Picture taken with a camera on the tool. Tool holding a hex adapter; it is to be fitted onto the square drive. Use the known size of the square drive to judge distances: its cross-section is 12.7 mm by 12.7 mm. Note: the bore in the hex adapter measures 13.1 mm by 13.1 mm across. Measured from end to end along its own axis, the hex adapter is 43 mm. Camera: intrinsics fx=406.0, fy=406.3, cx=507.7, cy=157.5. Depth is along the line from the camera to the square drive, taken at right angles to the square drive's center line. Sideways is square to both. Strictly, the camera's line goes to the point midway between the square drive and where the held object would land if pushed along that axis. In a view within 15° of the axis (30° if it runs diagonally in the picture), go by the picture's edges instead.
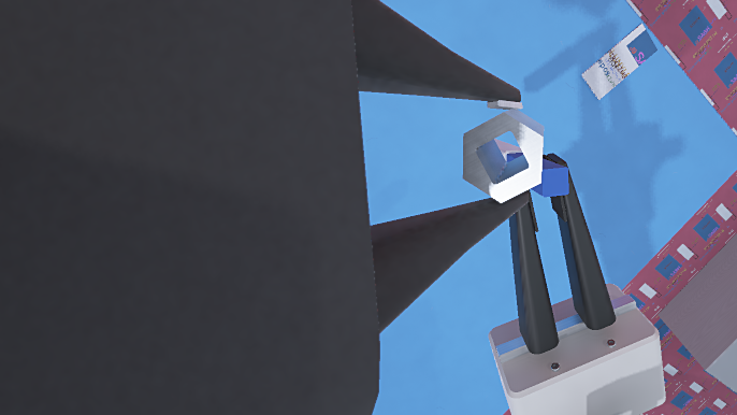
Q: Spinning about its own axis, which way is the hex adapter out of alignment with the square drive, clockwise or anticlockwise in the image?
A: It's out anticlockwise.
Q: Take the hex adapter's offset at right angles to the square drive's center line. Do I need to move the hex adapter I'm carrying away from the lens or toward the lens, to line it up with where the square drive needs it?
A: I need to move it away from the lens.
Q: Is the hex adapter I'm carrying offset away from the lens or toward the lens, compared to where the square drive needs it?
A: It's offset toward the lens.
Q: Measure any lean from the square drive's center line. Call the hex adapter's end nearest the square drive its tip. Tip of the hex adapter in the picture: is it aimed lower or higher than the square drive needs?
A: higher
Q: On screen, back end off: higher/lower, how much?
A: Lower, 9°
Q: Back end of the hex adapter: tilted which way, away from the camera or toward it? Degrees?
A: Toward the camera, 19°
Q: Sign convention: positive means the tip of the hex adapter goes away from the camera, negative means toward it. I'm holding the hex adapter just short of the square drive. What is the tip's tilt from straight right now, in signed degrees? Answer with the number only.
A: 19
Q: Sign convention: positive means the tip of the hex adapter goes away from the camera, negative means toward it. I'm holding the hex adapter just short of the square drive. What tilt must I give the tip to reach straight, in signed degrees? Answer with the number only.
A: -19
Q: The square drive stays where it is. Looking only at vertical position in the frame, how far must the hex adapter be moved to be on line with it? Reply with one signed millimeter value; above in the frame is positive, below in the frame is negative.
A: -8.9 mm
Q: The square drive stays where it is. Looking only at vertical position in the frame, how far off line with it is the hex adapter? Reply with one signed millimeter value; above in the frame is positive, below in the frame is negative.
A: +8.9 mm
